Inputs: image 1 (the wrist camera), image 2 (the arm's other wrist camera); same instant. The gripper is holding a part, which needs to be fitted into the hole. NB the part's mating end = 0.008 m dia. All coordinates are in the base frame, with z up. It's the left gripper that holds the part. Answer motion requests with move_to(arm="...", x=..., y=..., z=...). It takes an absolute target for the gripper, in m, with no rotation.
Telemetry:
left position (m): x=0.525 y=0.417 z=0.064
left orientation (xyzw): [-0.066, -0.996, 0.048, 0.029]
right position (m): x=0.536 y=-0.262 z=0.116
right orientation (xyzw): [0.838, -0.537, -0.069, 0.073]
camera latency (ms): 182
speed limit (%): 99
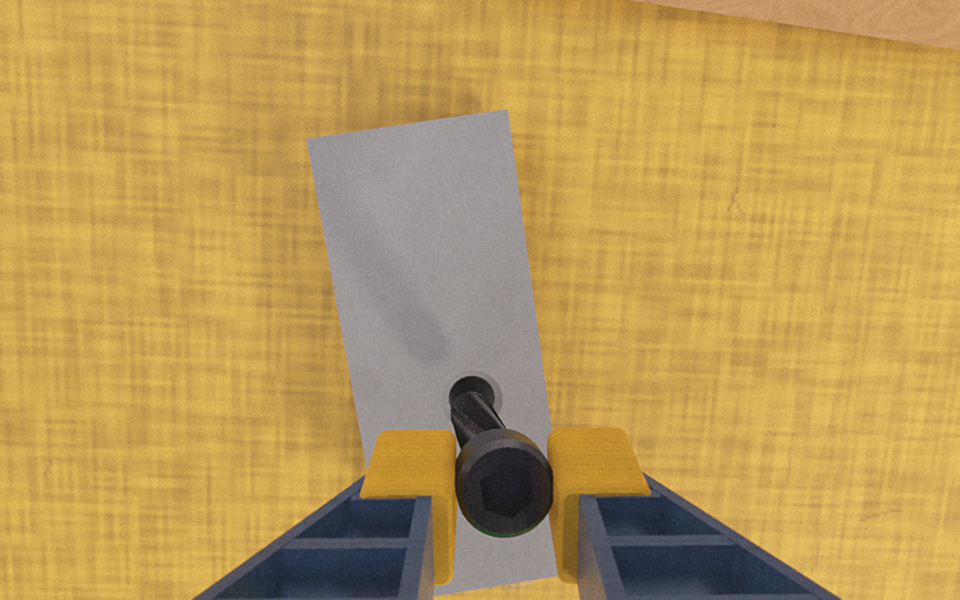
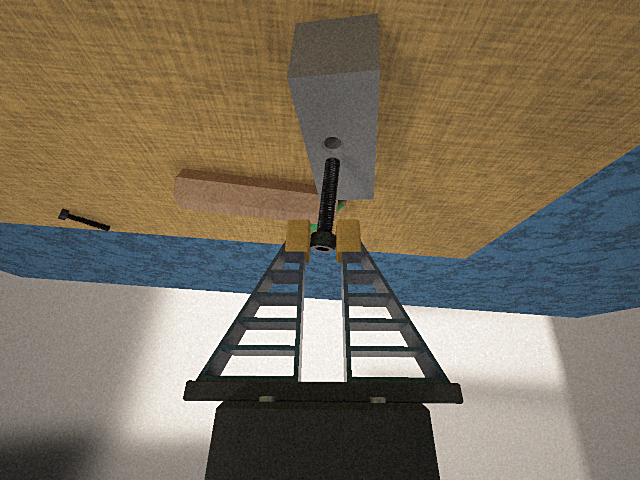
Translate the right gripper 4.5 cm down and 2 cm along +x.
move_to(arm="right", x=0.556, y=-0.262, z=0.071)

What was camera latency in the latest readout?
182 ms
